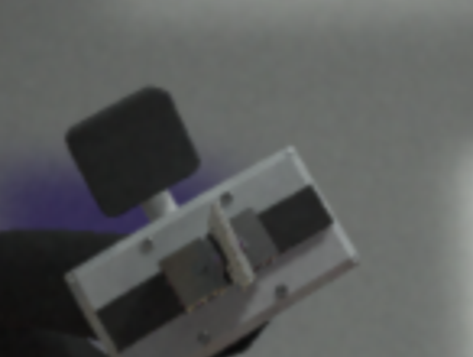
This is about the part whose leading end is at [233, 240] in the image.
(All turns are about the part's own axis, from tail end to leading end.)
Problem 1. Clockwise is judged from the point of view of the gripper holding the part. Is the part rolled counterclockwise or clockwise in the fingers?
counterclockwise
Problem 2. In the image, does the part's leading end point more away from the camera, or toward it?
toward
